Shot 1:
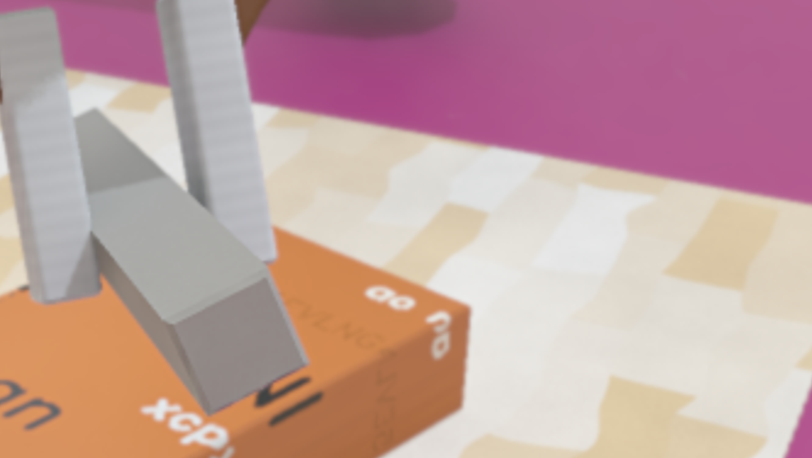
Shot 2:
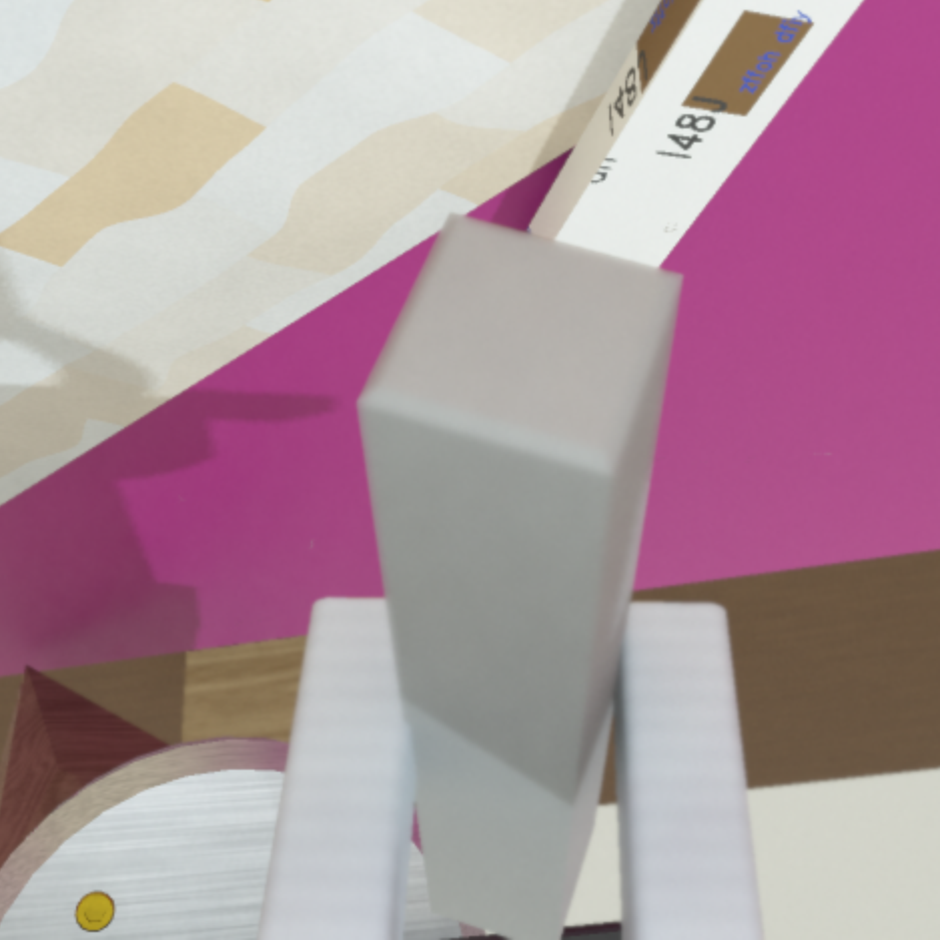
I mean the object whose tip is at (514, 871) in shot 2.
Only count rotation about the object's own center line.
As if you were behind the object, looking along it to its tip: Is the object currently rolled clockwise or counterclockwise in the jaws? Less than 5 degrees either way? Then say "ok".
Clockwise
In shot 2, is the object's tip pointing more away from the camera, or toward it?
Away
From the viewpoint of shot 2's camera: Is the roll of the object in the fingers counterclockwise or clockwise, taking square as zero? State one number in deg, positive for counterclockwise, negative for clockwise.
-17
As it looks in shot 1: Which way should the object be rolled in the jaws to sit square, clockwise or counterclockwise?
Clockwise
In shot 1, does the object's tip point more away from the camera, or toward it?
Toward
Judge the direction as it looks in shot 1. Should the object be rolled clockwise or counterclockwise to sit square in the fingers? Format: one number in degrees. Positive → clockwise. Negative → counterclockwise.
17
